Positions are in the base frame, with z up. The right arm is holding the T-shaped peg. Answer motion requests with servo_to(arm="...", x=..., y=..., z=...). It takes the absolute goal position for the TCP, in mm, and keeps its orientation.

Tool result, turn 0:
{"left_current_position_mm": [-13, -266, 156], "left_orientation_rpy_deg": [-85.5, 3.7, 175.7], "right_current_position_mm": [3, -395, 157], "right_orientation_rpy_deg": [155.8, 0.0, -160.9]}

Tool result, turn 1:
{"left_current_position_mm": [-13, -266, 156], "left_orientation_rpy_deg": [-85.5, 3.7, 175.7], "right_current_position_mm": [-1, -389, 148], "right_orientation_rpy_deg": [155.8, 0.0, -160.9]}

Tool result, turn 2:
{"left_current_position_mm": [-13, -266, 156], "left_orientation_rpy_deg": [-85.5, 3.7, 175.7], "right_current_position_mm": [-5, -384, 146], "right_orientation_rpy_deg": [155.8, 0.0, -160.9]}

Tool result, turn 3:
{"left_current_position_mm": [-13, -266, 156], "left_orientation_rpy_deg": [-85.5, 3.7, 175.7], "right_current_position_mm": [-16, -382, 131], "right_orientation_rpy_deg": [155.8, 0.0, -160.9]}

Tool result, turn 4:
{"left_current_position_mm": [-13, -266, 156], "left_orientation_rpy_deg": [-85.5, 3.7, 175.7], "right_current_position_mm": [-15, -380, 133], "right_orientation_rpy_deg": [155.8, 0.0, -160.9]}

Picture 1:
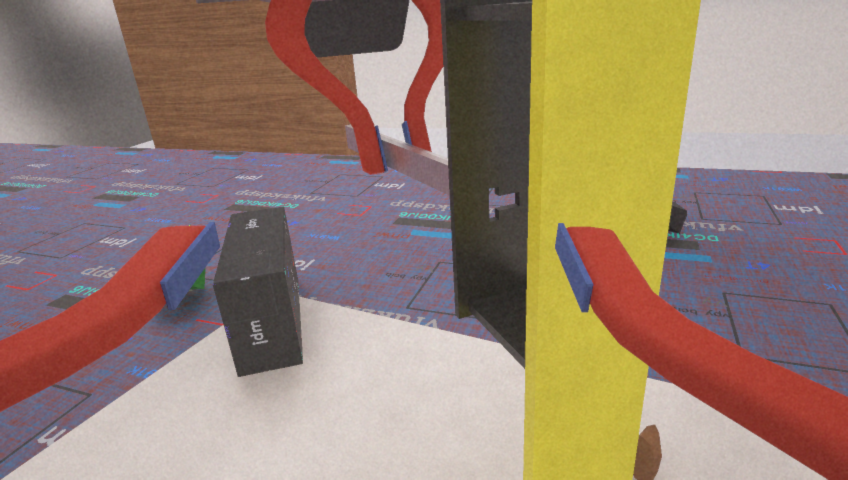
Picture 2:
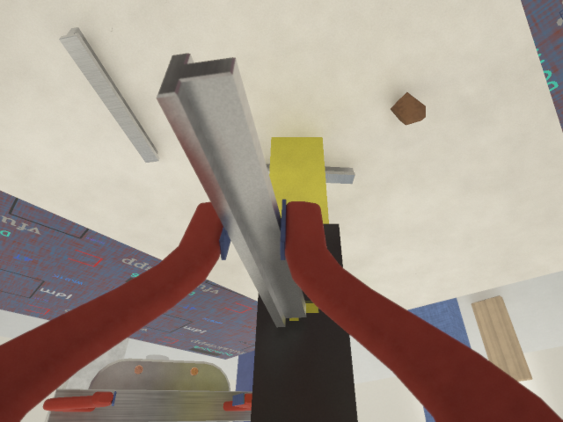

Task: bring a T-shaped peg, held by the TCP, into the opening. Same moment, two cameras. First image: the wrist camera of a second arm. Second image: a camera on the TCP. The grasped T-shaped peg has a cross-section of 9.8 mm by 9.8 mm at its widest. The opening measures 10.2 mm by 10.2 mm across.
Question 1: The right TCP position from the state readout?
[-15, -380, 133]
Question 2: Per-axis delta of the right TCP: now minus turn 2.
[-10, 4, -13]
